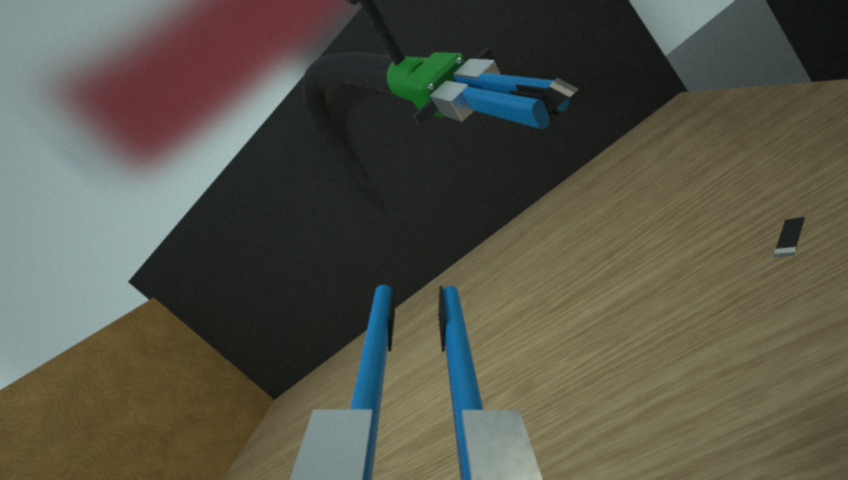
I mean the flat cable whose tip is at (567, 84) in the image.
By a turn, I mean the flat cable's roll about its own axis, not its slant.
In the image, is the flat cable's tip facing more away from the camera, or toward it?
Toward
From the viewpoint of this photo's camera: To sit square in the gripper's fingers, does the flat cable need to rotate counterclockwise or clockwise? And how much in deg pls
21° clockwise
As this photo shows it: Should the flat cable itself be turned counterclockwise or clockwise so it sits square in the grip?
Clockwise
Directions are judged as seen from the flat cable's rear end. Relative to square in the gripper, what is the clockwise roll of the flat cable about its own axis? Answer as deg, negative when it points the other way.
+21
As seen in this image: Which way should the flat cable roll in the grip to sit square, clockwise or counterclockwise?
Clockwise
